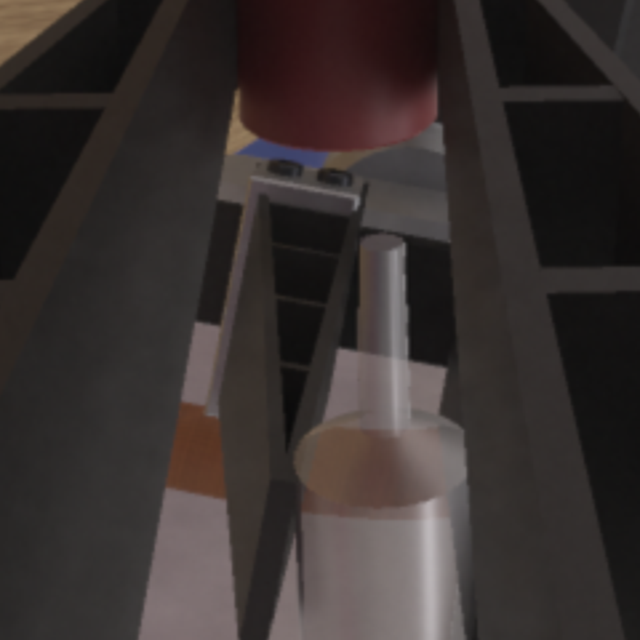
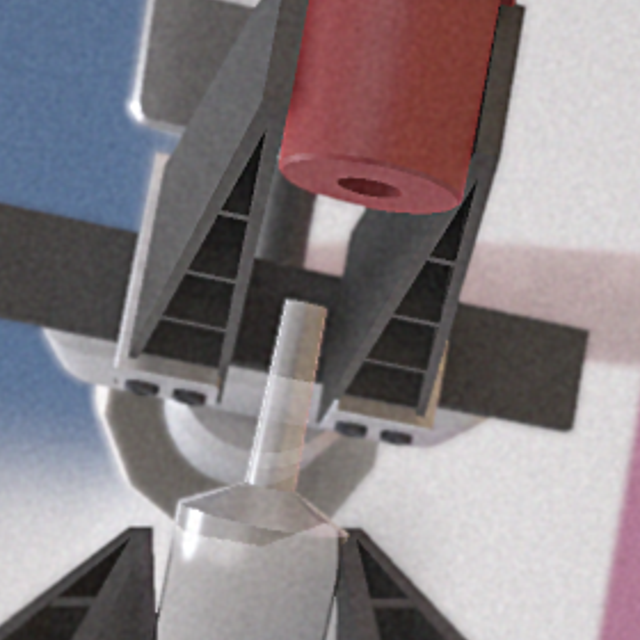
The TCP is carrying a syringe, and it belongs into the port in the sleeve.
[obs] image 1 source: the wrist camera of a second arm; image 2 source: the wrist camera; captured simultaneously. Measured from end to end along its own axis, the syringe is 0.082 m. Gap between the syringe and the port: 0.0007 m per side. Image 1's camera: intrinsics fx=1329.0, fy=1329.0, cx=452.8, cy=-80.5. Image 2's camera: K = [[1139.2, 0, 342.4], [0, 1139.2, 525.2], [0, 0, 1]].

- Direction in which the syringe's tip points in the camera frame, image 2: [0.20, -0.97, -0.11]
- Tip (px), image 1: [381, 242]
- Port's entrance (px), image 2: [369, 188]
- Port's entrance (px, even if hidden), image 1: [338, 115]
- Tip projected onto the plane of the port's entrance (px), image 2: [328, 182]

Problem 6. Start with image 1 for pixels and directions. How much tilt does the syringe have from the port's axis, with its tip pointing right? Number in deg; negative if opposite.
-1
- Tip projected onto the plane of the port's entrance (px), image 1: [381, 120]

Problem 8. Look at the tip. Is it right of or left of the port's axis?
Right

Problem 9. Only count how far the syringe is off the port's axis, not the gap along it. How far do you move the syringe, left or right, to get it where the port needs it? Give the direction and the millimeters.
3.7 mm left
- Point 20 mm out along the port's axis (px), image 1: [340, 324]
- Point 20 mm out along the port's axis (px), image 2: [330, 402]
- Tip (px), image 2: [306, 304]

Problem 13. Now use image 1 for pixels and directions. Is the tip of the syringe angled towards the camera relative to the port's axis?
No

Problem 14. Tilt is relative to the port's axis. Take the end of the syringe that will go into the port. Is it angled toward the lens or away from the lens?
Away from the lens
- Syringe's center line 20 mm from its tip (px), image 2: [264, 513]

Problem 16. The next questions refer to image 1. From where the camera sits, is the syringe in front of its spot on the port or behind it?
in front
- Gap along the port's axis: 11.4 mm

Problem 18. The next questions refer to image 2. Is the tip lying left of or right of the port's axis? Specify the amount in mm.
3.8 mm left
